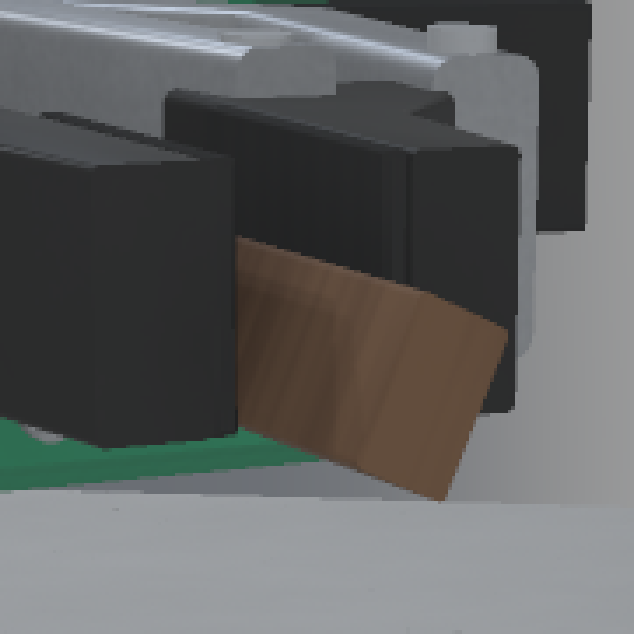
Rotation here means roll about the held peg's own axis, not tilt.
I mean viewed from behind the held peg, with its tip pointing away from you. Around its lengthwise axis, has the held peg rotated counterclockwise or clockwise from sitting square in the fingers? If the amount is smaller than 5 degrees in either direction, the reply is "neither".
counterclockwise

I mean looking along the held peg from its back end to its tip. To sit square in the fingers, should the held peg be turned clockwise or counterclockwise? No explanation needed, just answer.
clockwise

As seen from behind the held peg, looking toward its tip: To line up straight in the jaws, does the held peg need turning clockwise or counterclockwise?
clockwise
